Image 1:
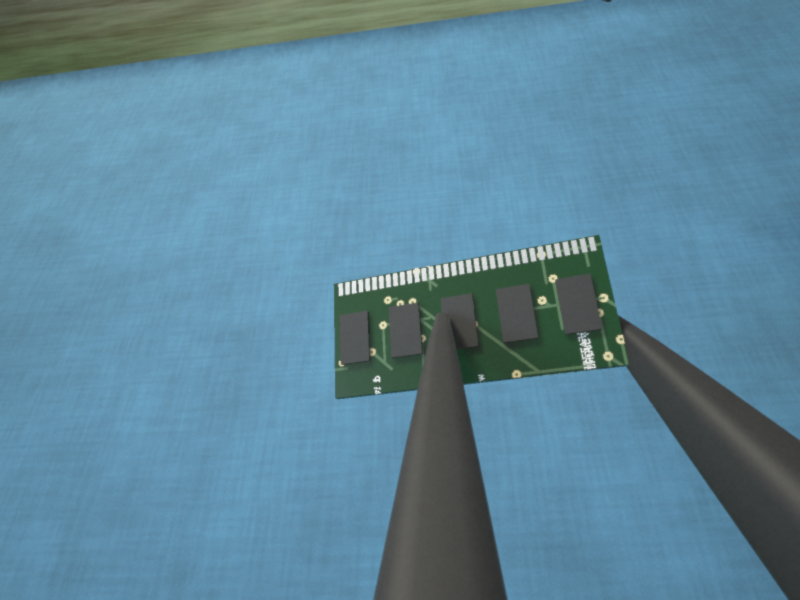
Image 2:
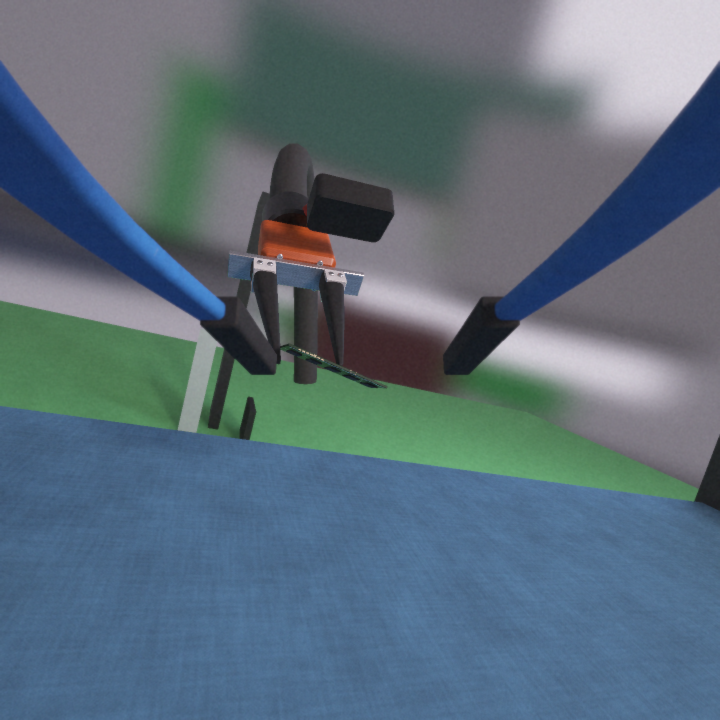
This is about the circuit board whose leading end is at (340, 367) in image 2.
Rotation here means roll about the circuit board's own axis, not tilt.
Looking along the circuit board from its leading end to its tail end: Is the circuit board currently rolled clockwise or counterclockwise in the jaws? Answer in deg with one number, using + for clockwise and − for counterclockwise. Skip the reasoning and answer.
18
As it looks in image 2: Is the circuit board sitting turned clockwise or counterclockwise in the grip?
Clockwise
